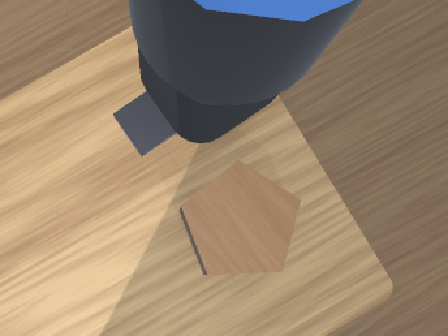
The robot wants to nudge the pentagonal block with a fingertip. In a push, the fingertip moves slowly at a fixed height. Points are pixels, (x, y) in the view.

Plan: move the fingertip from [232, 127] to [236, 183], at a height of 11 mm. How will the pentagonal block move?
It slides along with almost no turn.
